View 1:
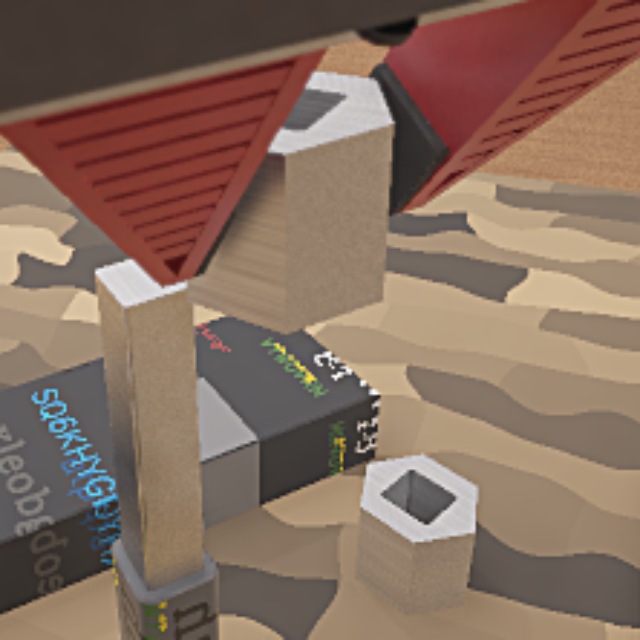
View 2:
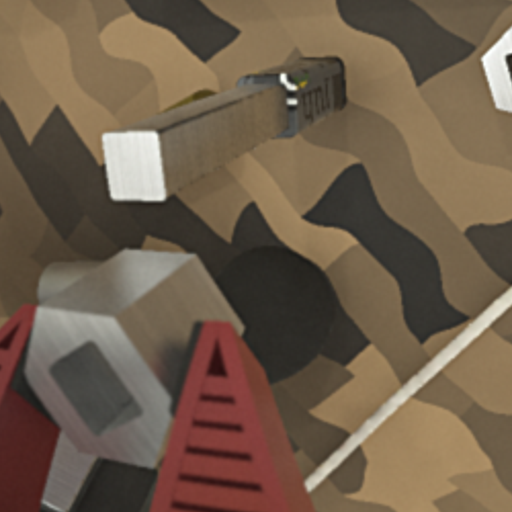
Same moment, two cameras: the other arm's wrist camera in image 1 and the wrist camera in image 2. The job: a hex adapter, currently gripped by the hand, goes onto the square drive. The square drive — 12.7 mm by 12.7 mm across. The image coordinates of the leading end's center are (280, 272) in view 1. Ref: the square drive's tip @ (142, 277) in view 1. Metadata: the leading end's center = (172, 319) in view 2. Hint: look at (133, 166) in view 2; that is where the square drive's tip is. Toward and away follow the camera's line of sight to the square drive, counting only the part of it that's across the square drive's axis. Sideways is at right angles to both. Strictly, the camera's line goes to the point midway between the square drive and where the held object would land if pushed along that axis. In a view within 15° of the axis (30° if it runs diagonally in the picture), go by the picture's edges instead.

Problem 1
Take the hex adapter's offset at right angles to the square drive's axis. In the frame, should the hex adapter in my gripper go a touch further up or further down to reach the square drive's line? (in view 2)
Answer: up

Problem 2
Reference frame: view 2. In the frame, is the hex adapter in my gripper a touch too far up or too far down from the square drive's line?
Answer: down

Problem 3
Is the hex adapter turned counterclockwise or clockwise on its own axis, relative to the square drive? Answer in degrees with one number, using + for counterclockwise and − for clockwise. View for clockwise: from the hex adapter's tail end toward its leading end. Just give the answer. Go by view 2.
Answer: 29

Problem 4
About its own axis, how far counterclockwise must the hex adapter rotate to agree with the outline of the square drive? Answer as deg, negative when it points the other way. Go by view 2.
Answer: -29

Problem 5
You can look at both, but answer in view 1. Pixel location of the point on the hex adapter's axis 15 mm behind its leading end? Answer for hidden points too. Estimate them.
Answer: (280, 177)

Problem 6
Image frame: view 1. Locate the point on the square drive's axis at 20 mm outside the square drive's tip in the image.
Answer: (135, 169)

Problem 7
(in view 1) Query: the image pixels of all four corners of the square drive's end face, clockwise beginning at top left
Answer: (93, 270), (159, 250), (195, 285), (124, 307)

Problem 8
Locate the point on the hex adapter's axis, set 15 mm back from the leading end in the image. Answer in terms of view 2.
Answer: (128, 358)

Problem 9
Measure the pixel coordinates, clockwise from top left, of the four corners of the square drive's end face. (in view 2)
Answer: (101, 133), (156, 131), (166, 200), (111, 199)

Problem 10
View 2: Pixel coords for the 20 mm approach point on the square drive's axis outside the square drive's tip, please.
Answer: (70, 196)

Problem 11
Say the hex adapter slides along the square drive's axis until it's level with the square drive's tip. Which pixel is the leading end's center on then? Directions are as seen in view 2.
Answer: (199, 294)

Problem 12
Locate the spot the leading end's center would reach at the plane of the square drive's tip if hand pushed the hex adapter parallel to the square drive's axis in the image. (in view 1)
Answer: (279, 337)
